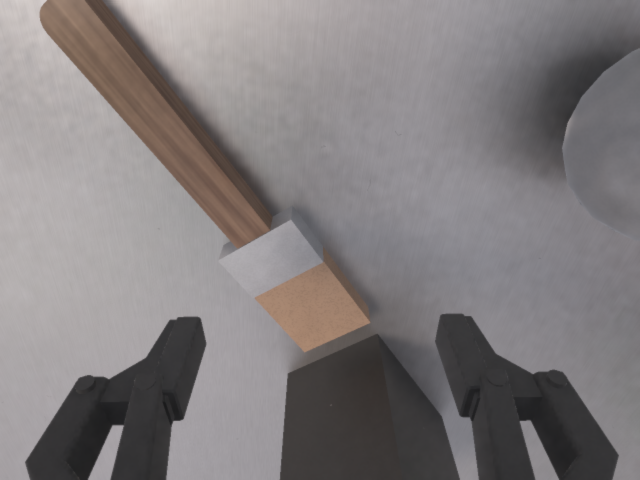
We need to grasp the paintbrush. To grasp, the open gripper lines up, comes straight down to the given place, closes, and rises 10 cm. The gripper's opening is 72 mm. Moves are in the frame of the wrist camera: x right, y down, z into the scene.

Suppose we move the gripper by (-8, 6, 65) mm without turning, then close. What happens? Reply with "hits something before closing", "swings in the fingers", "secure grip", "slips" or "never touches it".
never touches it

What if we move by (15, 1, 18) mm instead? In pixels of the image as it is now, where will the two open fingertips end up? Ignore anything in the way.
(261, 321) and (465, 319)

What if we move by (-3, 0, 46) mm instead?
(227, 306) and (398, 304)

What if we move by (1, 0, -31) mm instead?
(171, 360) and (481, 356)

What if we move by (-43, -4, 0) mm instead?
(66, 317) and (298, 315)

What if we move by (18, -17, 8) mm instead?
(264, 272) and (483, 270)

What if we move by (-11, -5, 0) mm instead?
(169, 316) and (402, 313)

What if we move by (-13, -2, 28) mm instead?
(191, 309) and (381, 307)
